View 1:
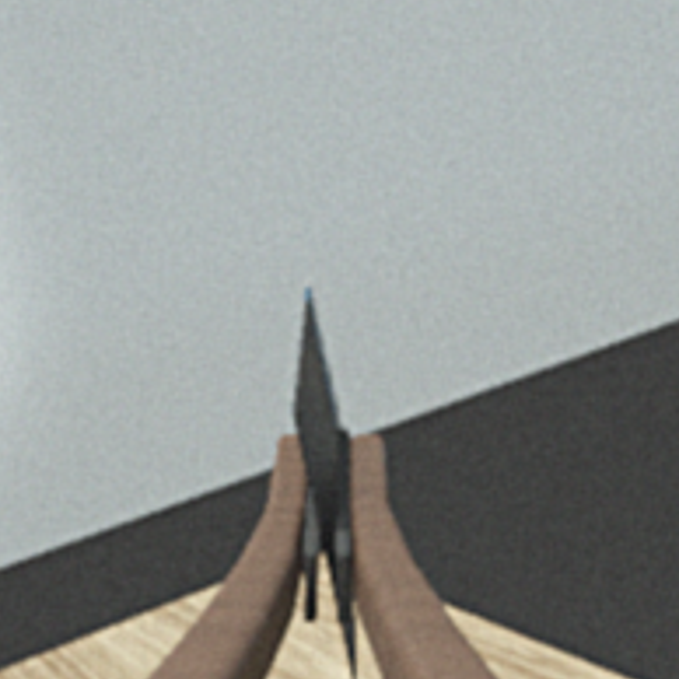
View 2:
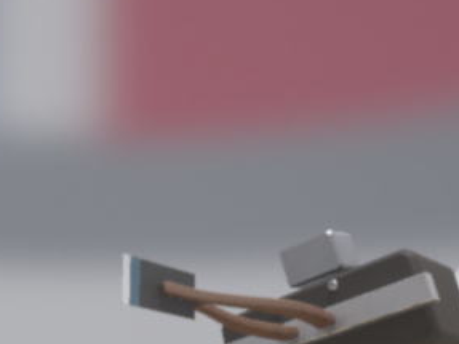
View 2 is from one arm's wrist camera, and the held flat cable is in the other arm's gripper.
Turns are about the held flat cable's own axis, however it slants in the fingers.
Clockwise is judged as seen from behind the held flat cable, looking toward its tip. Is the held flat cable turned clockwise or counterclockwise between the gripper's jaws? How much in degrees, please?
Counterclockwise, 12.3°
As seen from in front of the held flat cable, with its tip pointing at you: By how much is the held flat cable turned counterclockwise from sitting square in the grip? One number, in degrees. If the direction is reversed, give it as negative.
-12.3
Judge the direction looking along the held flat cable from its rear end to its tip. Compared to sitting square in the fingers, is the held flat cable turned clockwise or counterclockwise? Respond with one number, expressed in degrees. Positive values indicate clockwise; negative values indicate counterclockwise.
-12.3
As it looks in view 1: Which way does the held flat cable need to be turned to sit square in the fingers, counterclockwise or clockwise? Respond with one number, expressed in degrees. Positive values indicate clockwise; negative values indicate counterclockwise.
12.3
